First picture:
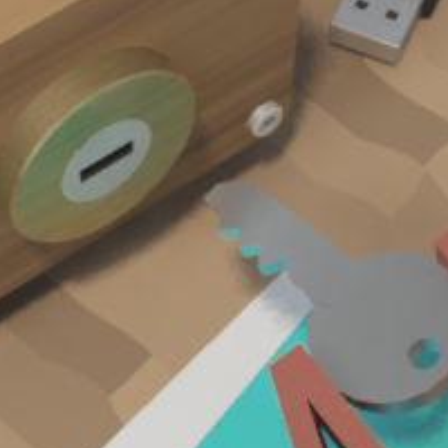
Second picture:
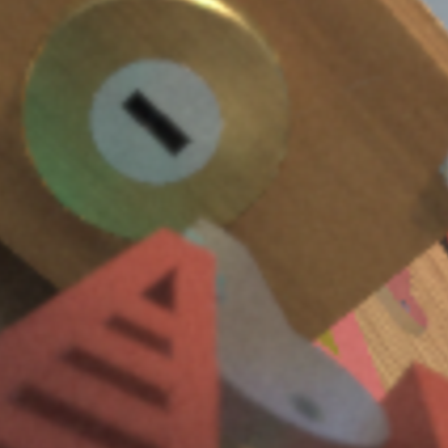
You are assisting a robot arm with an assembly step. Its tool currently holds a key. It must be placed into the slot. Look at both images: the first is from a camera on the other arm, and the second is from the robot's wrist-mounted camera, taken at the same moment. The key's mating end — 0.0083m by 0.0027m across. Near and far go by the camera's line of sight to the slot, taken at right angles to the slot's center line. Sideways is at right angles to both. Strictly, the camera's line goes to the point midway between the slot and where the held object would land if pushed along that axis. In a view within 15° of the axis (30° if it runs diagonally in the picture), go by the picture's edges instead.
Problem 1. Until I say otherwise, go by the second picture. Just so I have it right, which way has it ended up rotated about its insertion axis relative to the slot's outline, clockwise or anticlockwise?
Anticlockwise
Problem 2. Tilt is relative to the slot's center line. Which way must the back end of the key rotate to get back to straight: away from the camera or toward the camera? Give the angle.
Away from the camera, 2°
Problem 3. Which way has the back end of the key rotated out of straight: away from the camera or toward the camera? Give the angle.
Toward the camera, 2°
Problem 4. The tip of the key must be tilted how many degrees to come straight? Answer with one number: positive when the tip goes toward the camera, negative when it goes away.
+2°
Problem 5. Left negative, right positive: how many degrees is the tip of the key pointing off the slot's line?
-11°
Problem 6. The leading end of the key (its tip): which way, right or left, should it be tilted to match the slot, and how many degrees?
Right, 11°
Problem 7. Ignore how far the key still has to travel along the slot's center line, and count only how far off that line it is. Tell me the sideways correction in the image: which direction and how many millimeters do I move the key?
Left, 4.9 mm
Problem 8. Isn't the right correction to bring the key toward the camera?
Yes
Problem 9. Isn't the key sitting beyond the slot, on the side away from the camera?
Yes
